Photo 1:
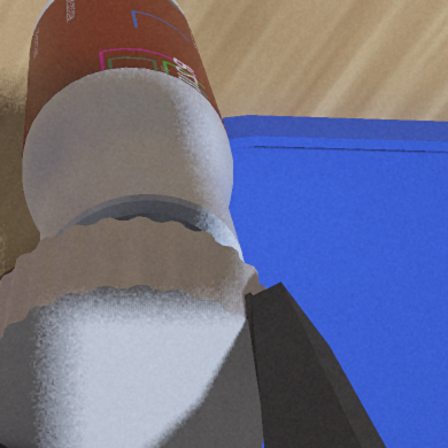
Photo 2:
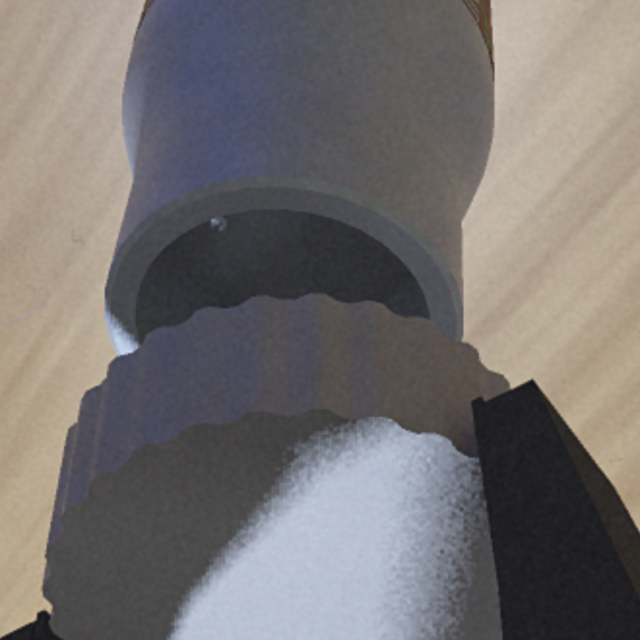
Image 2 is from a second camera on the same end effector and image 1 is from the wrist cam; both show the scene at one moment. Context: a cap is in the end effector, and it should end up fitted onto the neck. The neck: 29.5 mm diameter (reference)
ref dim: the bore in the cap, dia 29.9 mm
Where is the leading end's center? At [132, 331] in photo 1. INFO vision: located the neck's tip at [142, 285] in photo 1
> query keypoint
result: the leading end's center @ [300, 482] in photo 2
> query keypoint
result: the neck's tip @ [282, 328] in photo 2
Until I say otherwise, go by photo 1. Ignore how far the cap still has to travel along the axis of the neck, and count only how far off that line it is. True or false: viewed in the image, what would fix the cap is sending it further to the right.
True

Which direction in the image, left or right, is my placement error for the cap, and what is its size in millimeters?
Left, 2.1 mm

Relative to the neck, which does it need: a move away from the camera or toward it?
away

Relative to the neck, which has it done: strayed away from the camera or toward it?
toward

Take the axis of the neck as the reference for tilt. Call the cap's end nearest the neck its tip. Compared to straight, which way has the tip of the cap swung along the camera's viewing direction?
Toward the camera

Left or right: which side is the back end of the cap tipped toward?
Left

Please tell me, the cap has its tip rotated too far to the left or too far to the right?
Too far to the right.
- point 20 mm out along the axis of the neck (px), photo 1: [155, 383]
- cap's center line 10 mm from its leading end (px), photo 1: [131, 390]
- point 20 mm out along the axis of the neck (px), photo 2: [259, 514]
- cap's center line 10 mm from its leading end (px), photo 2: [300, 581]
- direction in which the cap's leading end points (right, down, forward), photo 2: [0.00, -0.64, 0.77]
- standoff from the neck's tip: 13.8 mm
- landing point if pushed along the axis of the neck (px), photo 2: [311, 359]
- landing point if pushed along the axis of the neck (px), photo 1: [125, 267]
